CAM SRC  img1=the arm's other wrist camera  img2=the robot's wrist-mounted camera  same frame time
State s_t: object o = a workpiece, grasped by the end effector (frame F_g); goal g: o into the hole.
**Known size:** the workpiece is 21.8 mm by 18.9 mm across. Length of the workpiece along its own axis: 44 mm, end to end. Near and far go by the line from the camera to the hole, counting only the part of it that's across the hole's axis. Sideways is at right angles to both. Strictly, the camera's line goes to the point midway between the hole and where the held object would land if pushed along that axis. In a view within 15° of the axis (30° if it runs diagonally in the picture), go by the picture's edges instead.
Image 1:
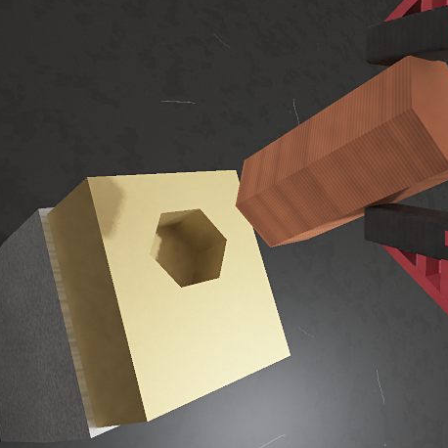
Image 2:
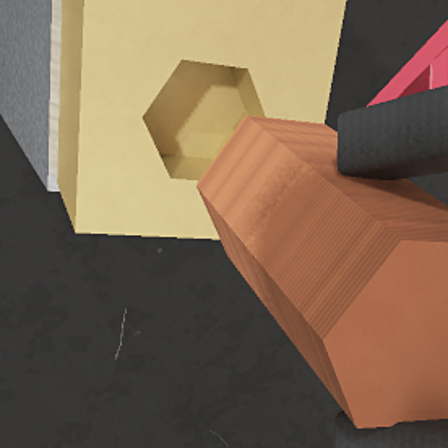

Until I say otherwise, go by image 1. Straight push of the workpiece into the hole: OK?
Yes. It's lined up and straight, so guide it straight in.
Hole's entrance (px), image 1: [190, 246]
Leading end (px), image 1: [276, 200]
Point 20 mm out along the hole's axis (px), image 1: [235, 222]
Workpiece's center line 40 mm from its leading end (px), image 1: [427, 122]
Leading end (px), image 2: [275, 191]
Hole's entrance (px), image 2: [208, 124]
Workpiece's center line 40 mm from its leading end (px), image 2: [409, 320]
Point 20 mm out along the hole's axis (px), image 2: [243, 158]
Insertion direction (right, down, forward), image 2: [-0.38, -0.51, 0.77]
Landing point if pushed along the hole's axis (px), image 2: [207, 124]
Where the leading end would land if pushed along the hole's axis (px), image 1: [191, 246]
